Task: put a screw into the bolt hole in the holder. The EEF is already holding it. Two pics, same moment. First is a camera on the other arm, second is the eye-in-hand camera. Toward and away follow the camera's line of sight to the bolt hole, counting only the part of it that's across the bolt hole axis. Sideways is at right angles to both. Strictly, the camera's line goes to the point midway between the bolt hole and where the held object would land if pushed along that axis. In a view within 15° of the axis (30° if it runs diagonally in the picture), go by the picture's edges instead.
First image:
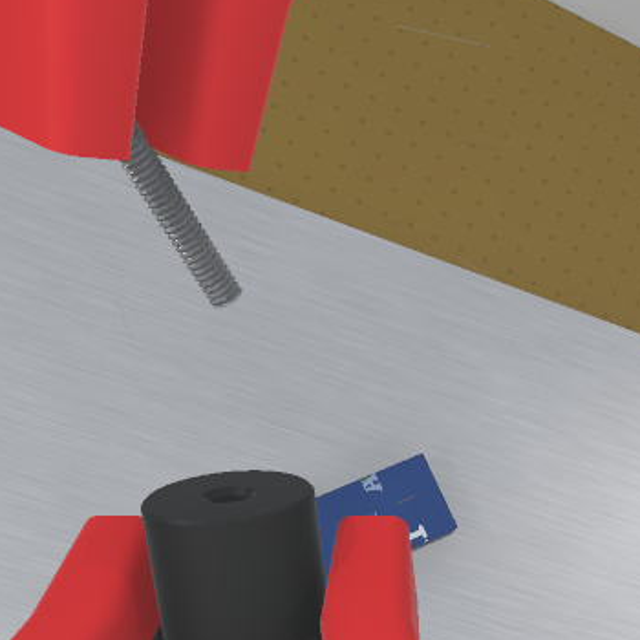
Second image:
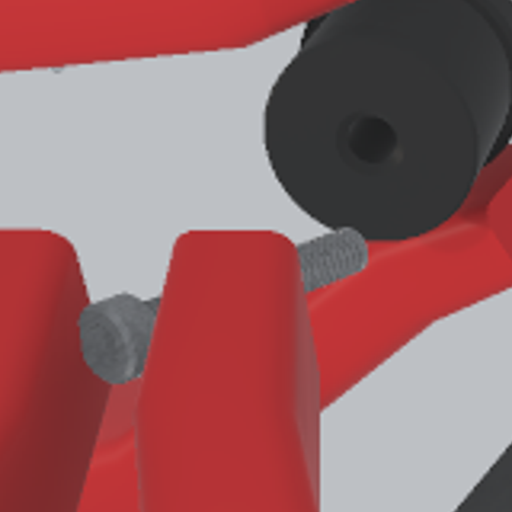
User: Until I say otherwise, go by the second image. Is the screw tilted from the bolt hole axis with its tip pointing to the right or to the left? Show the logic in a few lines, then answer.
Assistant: Tip at (352, 249)
20 mm back along its center line: (169, 320)
If it were straight, that would be at (285, 362)
The difference has a component of 122.5 px to the left
At about 13.68 px/mm, that's 122.5 / 13.68 = 9.0 mm
Its rear end leans asin(9.0 / 20) = 27° that way, so its tip points to the right
Final answer: right
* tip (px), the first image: (227, 298)
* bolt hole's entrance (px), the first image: (228, 494)
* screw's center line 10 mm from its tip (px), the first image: (179, 222)
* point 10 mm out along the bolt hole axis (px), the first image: (216, 413)
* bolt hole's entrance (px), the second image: (369, 143)
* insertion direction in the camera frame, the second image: [0.10, -0.48, 0.87]
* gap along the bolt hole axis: 22.6 mm
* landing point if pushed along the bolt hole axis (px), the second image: (412, 147)
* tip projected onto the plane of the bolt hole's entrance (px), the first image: (253, 485)
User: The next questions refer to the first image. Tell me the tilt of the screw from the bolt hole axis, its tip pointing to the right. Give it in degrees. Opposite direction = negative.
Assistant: 24
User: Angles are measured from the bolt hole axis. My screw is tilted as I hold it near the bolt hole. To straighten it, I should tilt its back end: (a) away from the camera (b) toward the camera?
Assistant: a
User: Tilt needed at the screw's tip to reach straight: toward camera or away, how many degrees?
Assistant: Toward, 17°
